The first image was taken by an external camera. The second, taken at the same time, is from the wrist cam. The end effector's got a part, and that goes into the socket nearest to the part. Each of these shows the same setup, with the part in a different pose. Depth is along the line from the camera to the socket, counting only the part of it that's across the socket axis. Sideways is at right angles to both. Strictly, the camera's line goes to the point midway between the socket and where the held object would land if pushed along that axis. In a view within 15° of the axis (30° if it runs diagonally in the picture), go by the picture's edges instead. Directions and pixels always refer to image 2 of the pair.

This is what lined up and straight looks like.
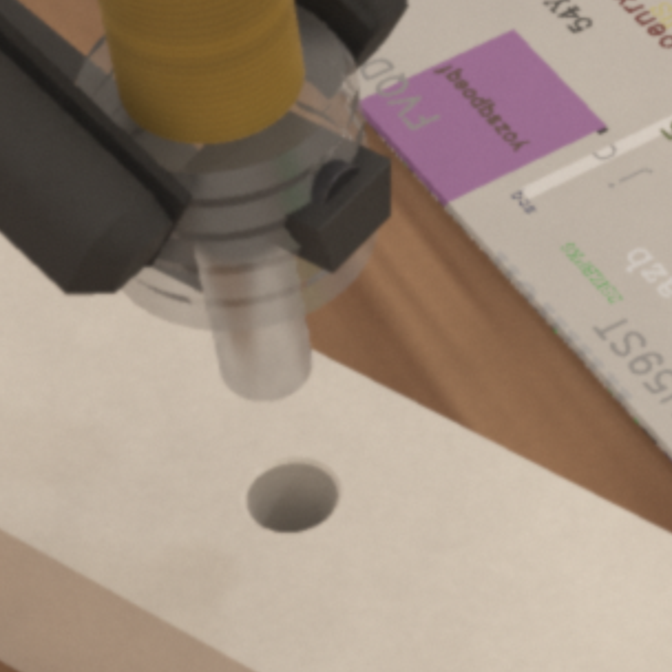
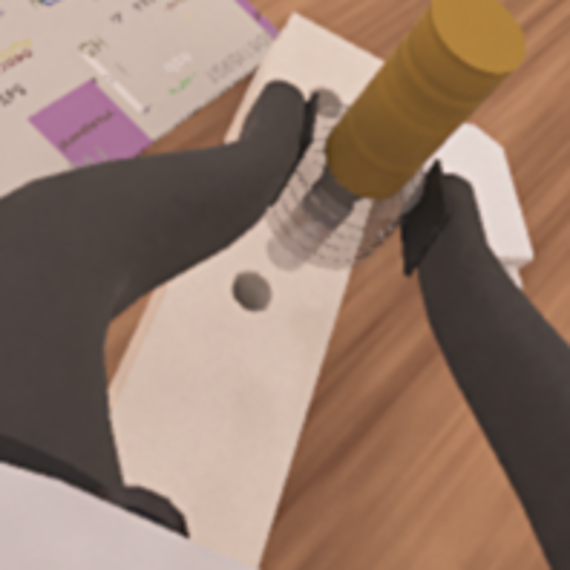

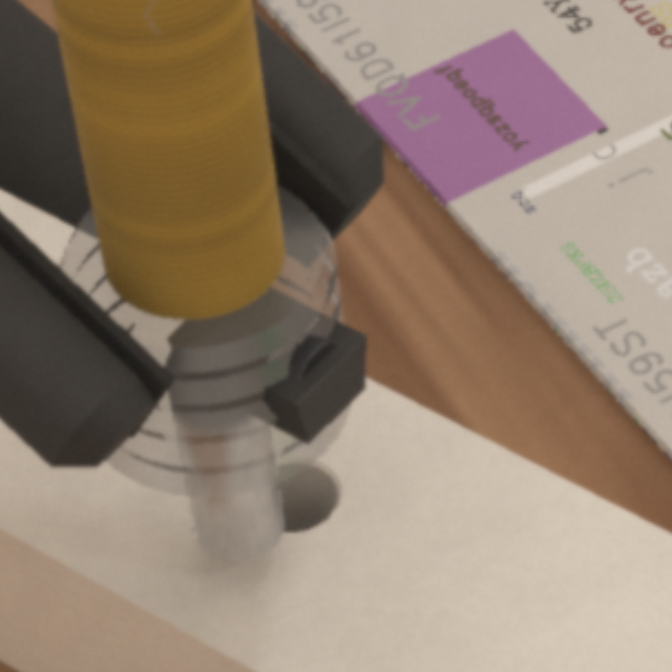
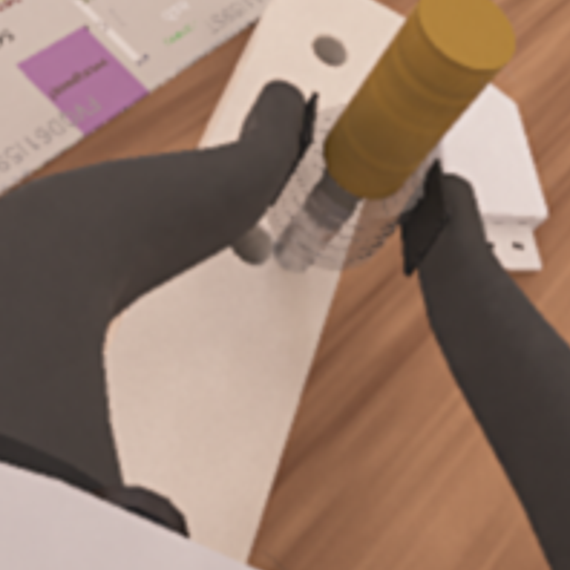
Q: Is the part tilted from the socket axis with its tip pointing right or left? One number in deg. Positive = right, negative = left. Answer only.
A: 2.4

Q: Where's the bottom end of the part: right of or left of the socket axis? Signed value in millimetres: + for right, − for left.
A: 5.3

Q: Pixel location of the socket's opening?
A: [252, 243]

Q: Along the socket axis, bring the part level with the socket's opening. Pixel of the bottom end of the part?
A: [287, 259]

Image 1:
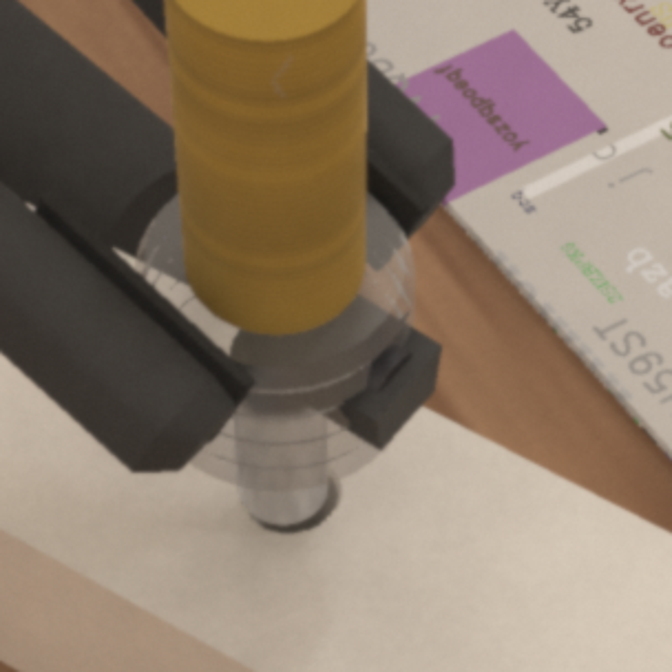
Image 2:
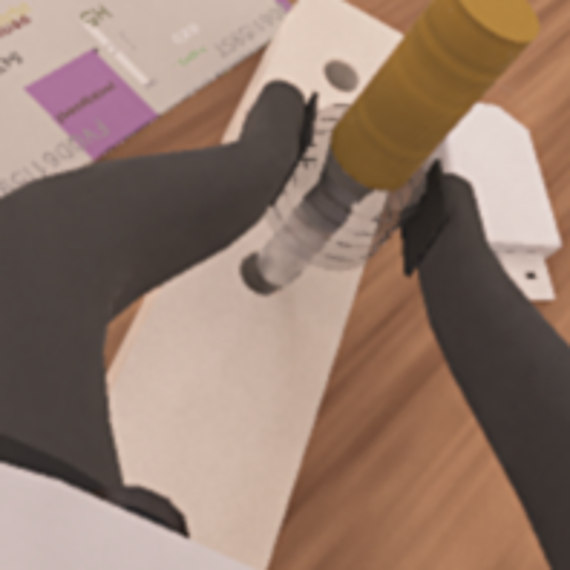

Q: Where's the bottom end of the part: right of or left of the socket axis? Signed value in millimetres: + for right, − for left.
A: 0.9

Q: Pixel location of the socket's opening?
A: [262, 272]

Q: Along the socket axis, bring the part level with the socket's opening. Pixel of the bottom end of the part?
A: [271, 273]
